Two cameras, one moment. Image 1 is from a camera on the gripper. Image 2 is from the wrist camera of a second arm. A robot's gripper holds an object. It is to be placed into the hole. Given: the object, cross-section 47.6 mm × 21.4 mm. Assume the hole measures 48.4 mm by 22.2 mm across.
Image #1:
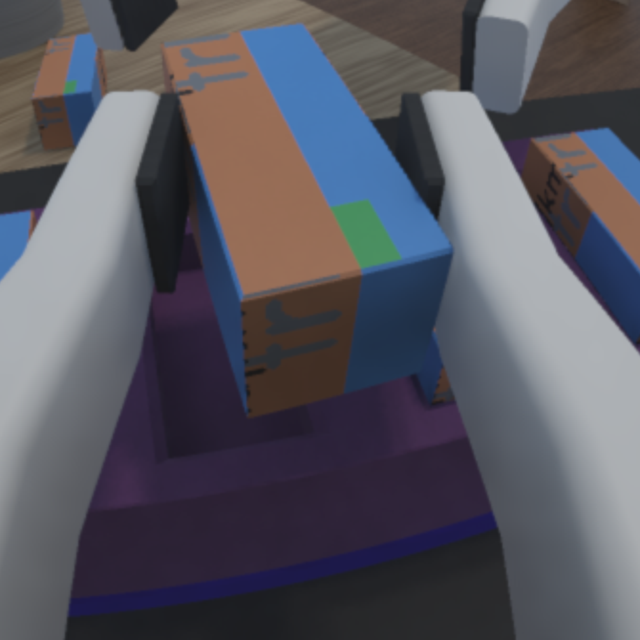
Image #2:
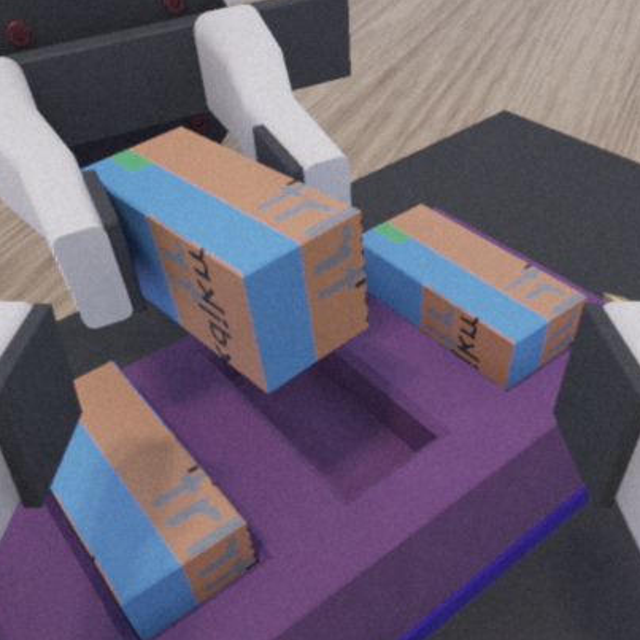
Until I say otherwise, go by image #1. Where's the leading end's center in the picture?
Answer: (278, 254)
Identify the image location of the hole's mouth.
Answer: (215, 318)
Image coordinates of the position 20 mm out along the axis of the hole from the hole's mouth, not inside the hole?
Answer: (204, 232)
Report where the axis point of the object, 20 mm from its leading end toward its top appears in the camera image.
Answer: (280, 138)
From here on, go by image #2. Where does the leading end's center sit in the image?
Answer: (233, 300)
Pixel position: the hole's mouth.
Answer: (313, 388)
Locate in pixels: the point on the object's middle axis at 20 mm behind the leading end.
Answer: (209, 199)
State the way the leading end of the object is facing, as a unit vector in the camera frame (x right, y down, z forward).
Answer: [0.10, 0.70, 0.70]
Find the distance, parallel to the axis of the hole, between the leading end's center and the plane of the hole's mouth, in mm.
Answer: 22.2 mm
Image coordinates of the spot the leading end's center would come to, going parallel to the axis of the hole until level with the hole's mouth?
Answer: (250, 385)
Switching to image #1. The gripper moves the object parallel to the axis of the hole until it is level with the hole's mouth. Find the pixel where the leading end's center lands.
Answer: (280, 351)
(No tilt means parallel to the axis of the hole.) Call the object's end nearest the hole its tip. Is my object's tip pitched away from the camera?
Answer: Yes.
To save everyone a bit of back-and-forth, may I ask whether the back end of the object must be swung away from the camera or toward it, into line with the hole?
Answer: Away
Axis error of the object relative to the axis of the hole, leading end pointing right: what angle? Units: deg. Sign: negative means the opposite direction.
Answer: -1
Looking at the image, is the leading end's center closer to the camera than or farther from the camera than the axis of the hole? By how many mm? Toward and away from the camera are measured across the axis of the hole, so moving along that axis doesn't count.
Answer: Closer, 7.9 mm
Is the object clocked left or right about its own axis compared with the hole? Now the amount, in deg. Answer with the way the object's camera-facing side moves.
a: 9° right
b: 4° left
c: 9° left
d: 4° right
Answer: d
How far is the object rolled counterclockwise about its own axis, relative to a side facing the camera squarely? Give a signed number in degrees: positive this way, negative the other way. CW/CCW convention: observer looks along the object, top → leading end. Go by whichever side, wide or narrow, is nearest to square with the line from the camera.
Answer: 17
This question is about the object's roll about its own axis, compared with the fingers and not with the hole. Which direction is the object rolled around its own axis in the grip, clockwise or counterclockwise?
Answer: Counterclockwise
